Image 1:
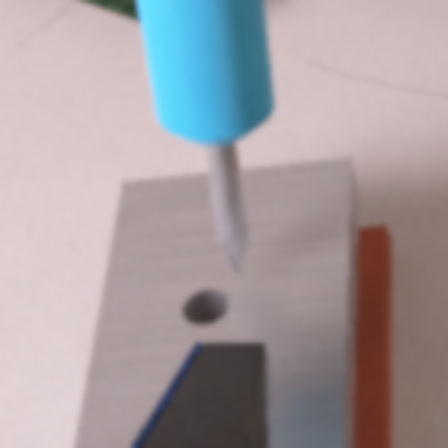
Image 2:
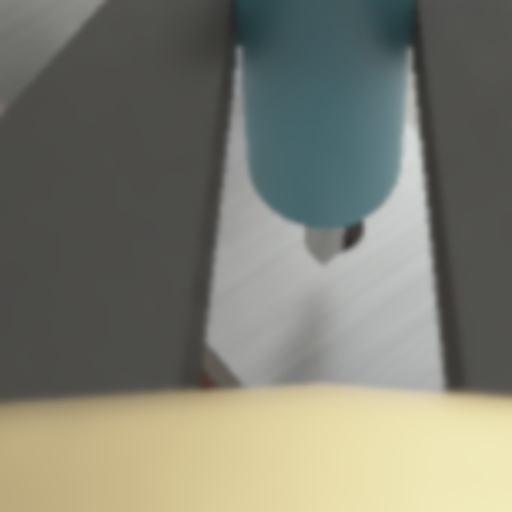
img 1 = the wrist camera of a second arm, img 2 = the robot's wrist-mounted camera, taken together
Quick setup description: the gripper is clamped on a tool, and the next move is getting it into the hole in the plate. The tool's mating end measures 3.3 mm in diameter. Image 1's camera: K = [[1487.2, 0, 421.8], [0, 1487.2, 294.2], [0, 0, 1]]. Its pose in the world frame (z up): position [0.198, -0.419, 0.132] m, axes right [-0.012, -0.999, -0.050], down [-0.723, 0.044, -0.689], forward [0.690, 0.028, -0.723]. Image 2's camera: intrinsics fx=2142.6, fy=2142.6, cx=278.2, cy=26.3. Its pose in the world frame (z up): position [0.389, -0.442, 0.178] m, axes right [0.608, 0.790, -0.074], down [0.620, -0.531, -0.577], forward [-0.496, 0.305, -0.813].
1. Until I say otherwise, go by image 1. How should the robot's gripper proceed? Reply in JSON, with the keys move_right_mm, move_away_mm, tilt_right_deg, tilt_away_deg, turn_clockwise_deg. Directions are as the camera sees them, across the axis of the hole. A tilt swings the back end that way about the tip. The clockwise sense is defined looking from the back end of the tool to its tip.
{"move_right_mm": -4.4, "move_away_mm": -1.9, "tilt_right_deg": -8, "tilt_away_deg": -5, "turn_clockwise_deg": 0}
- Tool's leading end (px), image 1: (238, 273)
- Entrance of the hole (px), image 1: (206, 306)
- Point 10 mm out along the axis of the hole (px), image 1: (183, 242)
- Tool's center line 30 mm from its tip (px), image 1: (205, 31)
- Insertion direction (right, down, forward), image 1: [0.13, 0.68, 0.72]
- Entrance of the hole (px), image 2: (335, 227)
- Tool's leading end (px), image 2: (324, 264)
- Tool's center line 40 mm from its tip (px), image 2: (324, 42)
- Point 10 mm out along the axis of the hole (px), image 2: (335, 163)
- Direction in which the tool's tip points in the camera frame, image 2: [0.02, 0.48, 0.88]
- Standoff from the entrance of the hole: 2 mm
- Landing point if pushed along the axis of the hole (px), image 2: (323, 273)
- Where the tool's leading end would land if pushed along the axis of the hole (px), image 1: (241, 283)
